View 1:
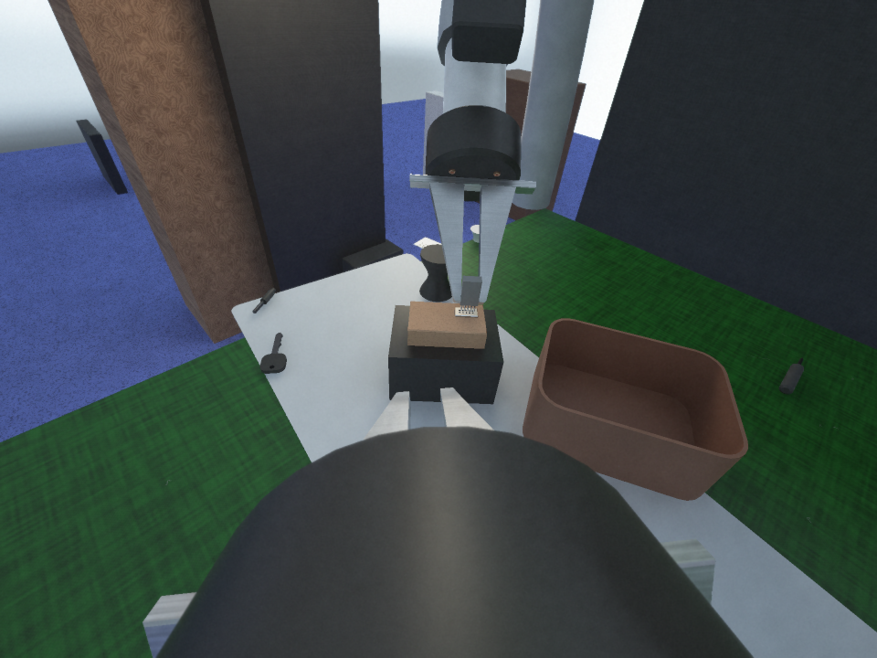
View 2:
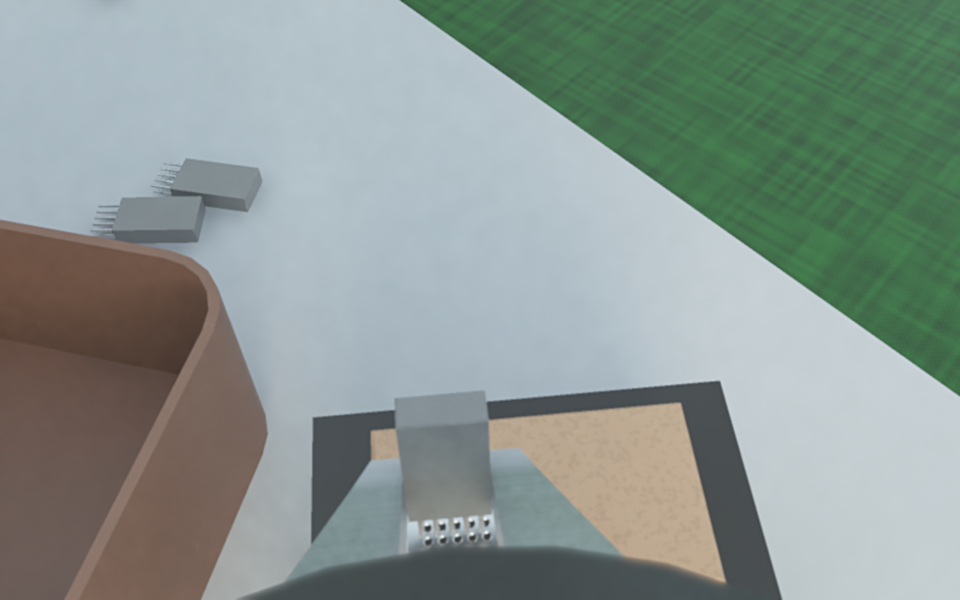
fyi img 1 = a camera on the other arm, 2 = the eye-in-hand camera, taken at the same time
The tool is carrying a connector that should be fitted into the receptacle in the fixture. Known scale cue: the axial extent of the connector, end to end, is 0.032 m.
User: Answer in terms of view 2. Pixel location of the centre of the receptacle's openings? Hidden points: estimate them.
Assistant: (457, 532)
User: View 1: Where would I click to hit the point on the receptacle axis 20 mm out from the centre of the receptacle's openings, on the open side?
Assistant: (469, 290)
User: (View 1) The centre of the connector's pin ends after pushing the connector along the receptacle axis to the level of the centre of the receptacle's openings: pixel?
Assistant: (467, 311)
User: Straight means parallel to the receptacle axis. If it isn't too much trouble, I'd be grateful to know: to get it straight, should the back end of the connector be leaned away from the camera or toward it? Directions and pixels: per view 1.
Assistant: Away
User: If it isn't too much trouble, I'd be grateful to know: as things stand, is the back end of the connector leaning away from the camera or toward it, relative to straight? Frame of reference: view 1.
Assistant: Toward
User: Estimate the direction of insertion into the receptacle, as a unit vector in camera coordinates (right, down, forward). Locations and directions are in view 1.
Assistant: [-0.06, 0.75, 0.66]
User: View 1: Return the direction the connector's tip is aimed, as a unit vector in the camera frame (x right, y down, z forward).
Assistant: [-0.05, 0.66, 0.75]
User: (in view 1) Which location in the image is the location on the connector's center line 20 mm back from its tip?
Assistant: (470, 291)
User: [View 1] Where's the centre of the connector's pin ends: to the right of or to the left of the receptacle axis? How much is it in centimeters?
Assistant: 0.09 cm right
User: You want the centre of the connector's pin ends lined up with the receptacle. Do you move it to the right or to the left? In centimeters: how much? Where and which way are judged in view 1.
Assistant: 0.09 cm left
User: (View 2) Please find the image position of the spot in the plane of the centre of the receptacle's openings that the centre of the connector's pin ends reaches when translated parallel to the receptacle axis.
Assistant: (452, 532)
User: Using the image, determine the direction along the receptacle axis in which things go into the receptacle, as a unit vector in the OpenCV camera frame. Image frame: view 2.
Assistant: [0.02, 0.61, 0.79]
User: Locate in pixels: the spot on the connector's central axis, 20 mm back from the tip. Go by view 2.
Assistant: (445, 457)
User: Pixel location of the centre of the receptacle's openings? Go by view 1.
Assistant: (466, 311)
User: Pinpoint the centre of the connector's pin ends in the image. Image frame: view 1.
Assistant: (467, 309)
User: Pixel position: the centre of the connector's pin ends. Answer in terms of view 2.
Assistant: (451, 527)
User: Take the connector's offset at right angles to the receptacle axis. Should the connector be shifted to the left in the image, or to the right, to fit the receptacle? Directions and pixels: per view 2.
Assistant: It should be shifted to the right.
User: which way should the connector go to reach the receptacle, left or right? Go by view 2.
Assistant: right
